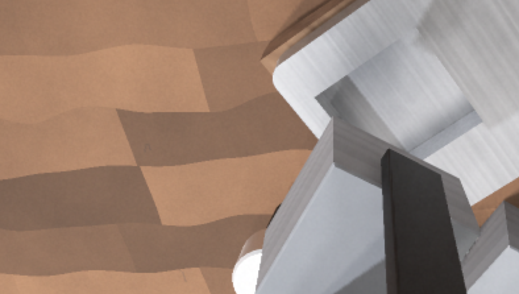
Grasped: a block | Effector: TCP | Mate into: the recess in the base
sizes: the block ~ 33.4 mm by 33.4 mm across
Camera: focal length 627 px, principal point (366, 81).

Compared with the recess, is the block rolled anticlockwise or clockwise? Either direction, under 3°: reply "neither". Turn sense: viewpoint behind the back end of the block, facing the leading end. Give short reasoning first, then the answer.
Across its leading end, its midline runs from (300, 174) to (420, 231)
Matched to the recess, that would run from (320, 154) to (400, 250)
So it's rolled about 25° anticlockwise
Answer: Anticlockwise

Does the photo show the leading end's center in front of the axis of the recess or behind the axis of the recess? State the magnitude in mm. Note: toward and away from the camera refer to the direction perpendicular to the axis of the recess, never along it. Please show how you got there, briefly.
Leading end at (361, 203), recess at (399, 109)
Gap along the axis ≈ 38.1 mm
Pushed straight in, it lands at (359, 134)
Its miss has a component of 20.7 px away from the viewer
Scale that way ≈ 3.15 px/mm
Offset = 20.7 / 3.15 = 6.6 mm
Answer: 6.6 mm behind

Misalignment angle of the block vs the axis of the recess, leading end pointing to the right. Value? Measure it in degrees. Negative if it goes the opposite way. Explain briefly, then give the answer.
Leading end at (361, 203)
20 mm back along its center line: (366, 253)
If it were straight, that would be at (363, 255)
The difference has a component of 3.1 px to the right
At about 4.87 px/mm, that's 3.1 / 4.87 = 0.6 mm
Its back end leans asin(0.6 / 20) = 2° that way, so its leading end points to the left
Answer: -2

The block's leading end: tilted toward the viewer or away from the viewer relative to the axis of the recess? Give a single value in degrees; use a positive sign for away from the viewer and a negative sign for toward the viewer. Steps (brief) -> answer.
If it were straight, the block would be seen about 31° from end-on
It's seen about 30° from end-on
Its back end leans 31 - 30 = 1° toward the viewer, so its leading end points away from the viewer
Answer: 1
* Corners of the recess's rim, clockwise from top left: (314, 97), (415, 27), (483, 121), (384, 184)
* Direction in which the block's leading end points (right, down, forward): [-0.05, -0.32, 0.94]
